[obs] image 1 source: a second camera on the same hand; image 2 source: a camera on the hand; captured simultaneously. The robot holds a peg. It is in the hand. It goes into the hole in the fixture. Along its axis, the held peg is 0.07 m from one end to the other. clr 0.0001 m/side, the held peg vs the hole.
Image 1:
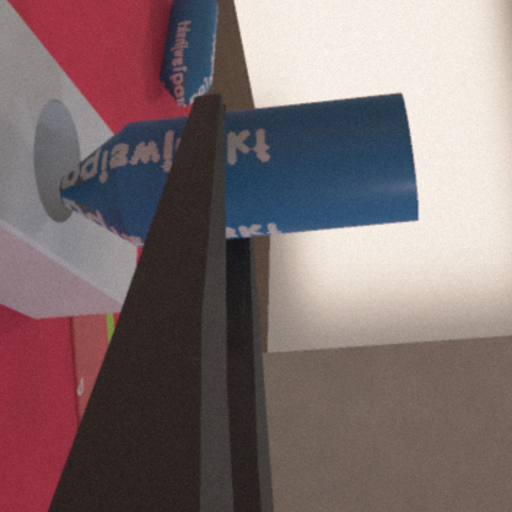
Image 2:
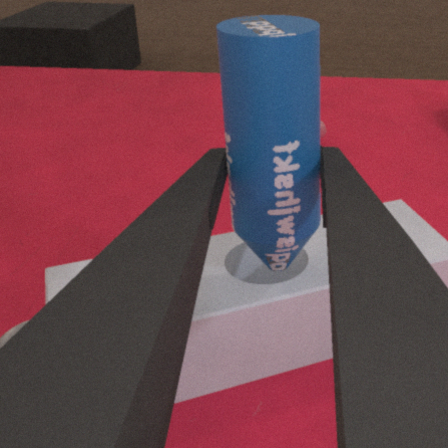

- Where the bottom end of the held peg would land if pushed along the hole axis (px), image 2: [278, 269]
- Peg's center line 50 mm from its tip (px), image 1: [309, 165]
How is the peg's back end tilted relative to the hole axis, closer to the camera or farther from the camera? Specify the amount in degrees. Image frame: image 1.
Closer, 1°
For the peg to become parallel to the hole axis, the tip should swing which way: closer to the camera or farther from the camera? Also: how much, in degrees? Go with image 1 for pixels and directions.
Closer, 1°
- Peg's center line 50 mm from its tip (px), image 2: [271, 102]
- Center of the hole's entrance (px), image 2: [266, 259]
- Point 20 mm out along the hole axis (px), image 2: [264, 200]
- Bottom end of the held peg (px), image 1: [65, 190]
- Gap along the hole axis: 1.3 mm
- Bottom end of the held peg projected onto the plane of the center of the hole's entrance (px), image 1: [59, 191]
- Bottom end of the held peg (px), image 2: [278, 265]
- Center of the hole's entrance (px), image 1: [59, 160]
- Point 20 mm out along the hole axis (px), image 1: [154, 151]
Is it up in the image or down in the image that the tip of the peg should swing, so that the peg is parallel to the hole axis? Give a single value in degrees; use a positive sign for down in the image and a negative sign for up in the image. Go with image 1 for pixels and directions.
-1
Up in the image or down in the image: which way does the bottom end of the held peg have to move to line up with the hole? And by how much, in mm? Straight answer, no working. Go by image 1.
Up, 6.3 mm
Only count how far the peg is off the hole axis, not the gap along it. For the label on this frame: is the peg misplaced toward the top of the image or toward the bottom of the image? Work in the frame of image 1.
Bottom
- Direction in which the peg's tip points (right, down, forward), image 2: [-0.01, 0.90, 0.45]
